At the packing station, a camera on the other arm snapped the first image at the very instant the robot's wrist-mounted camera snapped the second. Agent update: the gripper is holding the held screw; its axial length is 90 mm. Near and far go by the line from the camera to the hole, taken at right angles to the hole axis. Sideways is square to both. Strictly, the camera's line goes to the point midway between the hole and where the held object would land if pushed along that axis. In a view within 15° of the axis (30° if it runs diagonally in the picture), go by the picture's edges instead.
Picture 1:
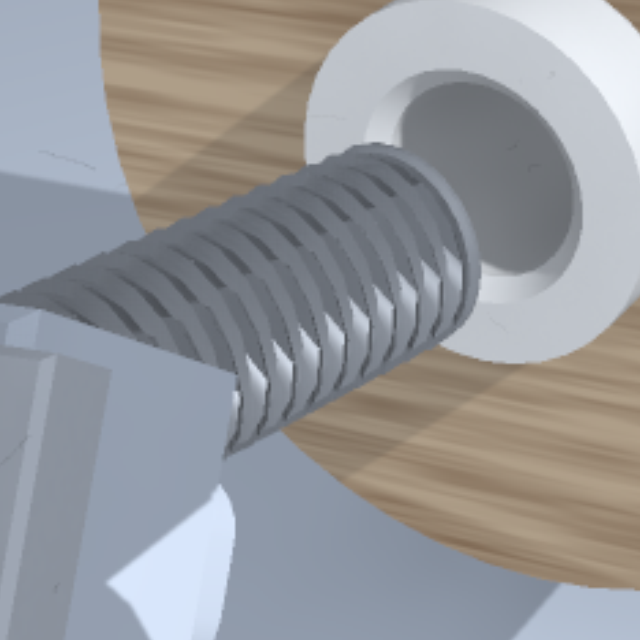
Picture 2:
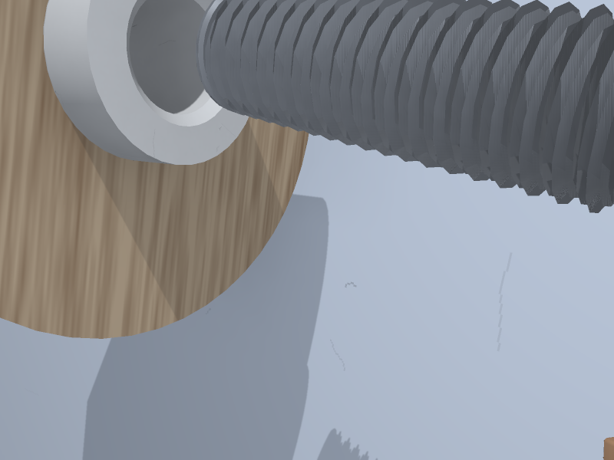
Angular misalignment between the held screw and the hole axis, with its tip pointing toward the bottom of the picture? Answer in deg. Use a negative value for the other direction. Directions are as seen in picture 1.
9

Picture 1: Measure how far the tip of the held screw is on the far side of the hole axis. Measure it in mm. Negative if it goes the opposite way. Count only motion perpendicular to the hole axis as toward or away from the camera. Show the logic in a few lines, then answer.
Picture 1: tip at [404, 242], hole at [470, 189]
Picture 2: tip at [242, 50], hole at [186, 53]
Let g be the gap along the axis, d the offset away from picture 1's camera, and s the offset downward in picture 1
s ≈ 0.0 mm
In picture 1 it looks 8.0 mm out along the axis: 0.61 g + 0.79 d = 8.0
In picture 2 it looks 0.0 mm across the axis (down is positive): 0.91 d - 0.41 s = 0.0
Solving: g = 13.1 mm, d = 0.0 mm
=> 0.0

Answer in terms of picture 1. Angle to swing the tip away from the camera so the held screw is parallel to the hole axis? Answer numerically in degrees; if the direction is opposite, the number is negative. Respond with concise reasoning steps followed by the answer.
If it were straight, the held screw would be seen about 40° from end-on
It's seen about 46° from end-on
Its back end leans 46 - 40 = 6° further from the camera, so its tip points nearer to the camera
=> 6

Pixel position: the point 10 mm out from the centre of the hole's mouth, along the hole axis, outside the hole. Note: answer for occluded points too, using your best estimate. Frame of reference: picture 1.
[420, 230]

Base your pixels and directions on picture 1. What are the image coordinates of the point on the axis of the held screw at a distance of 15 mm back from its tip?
[294, 295]

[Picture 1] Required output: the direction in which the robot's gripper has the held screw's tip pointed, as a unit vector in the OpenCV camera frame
[0.57, -0.41, 0.71]

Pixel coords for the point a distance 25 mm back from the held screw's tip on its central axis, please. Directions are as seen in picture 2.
[370, 72]

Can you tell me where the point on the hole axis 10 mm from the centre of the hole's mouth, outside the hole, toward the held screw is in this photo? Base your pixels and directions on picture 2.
[229, 51]

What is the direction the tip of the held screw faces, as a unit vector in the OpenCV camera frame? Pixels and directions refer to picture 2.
[-0.73, -0.31, 0.61]

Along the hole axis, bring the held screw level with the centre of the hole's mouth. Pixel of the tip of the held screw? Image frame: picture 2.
[186, 53]

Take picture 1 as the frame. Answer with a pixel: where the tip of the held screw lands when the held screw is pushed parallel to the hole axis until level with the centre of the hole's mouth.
[471, 188]
